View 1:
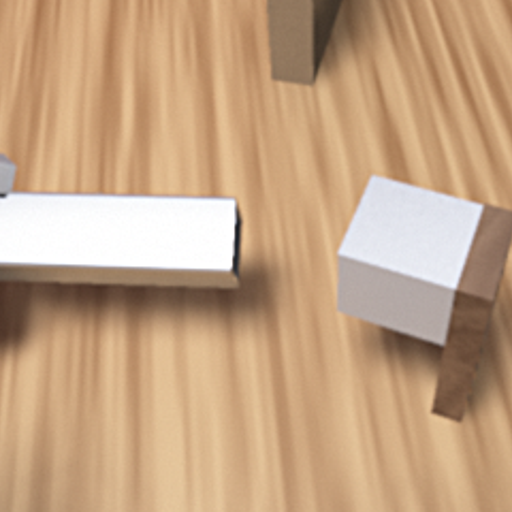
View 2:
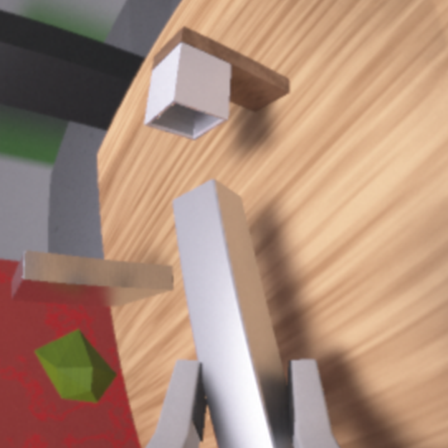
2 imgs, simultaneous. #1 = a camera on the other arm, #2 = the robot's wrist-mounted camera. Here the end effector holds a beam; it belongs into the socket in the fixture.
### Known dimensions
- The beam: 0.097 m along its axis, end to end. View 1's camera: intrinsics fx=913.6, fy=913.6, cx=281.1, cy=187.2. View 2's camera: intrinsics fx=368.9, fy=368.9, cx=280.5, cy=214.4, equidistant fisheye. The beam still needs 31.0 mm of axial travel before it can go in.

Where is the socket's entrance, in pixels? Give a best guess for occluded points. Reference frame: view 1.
(354, 244)
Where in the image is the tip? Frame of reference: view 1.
(236, 243)
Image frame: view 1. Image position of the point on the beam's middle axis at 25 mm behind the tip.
(142, 240)
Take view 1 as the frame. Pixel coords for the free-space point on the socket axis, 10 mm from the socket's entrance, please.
(316, 232)
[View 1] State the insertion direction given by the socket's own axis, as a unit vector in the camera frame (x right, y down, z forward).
[0.93, 0.26, -0.26]
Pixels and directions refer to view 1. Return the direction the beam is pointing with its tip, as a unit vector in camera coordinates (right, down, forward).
[1.00, 0.02, -0.08]
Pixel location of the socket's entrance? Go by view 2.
(185, 122)
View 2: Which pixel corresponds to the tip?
(207, 199)
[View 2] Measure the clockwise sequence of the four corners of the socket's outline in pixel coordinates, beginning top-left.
(151, 124), (175, 104), (220, 120), (193, 137)
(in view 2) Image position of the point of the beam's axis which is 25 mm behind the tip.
(218, 260)
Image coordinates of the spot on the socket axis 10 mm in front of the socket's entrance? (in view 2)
(183, 145)
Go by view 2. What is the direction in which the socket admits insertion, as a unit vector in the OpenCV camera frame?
[-0.02, -0.97, 0.23]
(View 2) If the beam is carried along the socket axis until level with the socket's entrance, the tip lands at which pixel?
(210, 126)
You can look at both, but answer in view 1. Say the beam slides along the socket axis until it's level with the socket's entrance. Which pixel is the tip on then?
(349, 278)
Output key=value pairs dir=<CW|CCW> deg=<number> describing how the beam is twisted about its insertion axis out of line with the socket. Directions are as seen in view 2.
dir=CW deg=21
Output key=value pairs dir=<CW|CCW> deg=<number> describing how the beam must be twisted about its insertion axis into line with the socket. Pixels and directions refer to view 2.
dir=CCW deg=21
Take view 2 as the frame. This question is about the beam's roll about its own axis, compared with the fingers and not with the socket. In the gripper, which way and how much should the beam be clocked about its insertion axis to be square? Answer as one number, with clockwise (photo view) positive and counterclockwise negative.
27°
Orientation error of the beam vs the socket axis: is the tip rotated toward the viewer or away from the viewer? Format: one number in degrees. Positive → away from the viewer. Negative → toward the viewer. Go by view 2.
15
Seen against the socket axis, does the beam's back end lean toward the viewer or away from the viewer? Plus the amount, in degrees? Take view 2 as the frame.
Toward, 15°
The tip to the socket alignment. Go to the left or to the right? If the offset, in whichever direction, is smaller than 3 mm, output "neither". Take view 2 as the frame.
Left
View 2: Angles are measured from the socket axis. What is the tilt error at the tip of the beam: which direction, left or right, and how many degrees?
Left, 9°
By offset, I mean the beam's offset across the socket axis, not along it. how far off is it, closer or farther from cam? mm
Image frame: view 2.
farther, 2.2 mm
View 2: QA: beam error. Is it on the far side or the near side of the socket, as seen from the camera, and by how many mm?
Far side, 2.2 mm
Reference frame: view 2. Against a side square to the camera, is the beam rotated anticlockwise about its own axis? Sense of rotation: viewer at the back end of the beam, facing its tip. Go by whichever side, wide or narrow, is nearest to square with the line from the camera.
Yes
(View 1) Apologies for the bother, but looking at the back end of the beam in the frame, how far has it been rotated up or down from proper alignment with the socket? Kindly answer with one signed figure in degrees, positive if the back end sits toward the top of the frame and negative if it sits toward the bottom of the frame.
-15°
